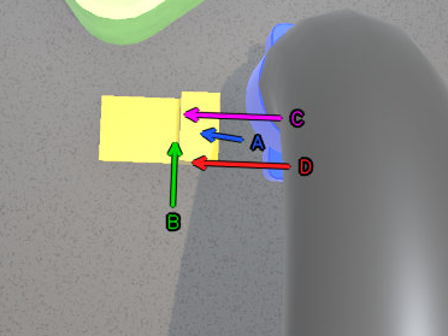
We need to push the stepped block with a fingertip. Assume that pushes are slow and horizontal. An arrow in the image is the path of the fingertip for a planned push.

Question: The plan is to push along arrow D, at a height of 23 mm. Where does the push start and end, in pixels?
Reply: From (288, 166) to (194, 162)

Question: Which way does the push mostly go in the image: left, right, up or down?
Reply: left

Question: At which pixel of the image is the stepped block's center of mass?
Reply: (176, 130)

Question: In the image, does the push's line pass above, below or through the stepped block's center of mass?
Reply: Below it

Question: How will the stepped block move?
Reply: It slides, and turns clockwise by about 15° (seen from above).
